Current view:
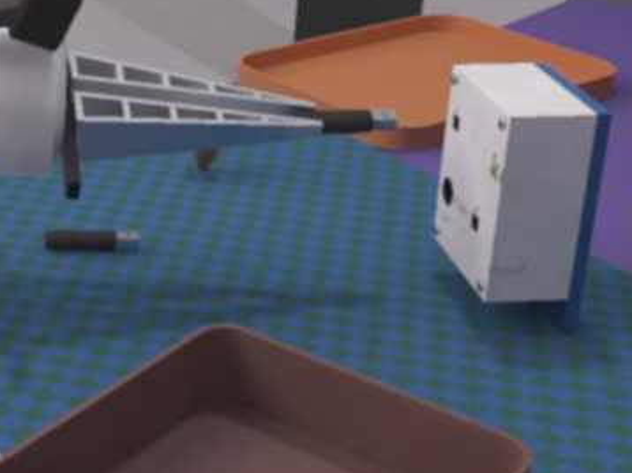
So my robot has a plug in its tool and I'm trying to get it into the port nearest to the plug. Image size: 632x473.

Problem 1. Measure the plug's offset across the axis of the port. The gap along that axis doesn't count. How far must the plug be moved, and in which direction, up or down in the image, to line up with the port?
1.7 mm down
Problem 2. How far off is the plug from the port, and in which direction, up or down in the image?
1.7 mm up
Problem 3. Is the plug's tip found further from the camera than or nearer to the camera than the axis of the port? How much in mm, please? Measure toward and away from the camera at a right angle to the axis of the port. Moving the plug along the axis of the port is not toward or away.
Unclear from this view: somewhere between 10.0 mm nearer and 0.0 mm. I'd look again from closer, or from another side.
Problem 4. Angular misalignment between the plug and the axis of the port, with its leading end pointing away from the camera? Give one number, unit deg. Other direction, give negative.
-2
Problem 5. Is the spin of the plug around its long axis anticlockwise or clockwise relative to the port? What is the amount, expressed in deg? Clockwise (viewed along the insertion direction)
Unclear from this view: somewhere between 23° clockwise and 26° anticlockwise. I'd look again from closer, or from another side.
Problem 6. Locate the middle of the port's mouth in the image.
[456, 122]
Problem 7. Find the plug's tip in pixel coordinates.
[395, 120]
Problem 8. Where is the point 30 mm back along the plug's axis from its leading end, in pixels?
[332, 122]
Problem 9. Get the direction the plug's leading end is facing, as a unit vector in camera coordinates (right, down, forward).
[1.00, -0.02, 0.05]
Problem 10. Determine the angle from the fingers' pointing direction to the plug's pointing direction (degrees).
6°
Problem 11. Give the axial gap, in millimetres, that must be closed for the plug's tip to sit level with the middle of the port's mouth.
31.1 mm
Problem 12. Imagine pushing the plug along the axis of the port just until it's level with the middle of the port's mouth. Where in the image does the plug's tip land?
[458, 119]
